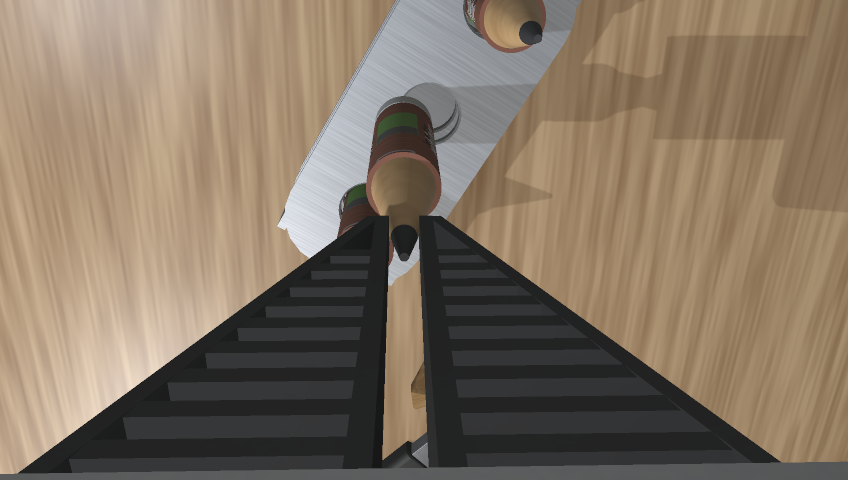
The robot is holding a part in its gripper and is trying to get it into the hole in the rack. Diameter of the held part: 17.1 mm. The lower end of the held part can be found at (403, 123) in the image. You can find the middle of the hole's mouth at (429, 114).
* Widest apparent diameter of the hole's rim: 60 px
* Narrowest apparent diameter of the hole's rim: 59 px
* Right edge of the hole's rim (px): (459, 114)
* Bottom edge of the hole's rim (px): (429, 143)
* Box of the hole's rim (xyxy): [399, 84, 459, 143]
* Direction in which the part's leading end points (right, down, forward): [-0.03, -0.40, 0.91]
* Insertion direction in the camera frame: [-0.03, -0.40, 0.91]
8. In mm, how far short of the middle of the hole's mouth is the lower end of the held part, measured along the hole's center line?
Unclear from nearly end-on: probably 0 to 18 mm. A side view would help.
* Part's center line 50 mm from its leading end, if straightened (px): (403, 176)
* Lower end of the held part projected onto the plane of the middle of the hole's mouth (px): (403, 116)
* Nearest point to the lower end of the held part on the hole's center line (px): (430, 122)
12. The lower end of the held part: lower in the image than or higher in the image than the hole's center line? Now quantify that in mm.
0 mm
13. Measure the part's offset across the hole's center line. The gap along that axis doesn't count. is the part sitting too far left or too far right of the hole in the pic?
too far left
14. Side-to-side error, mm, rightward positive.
-8 mm
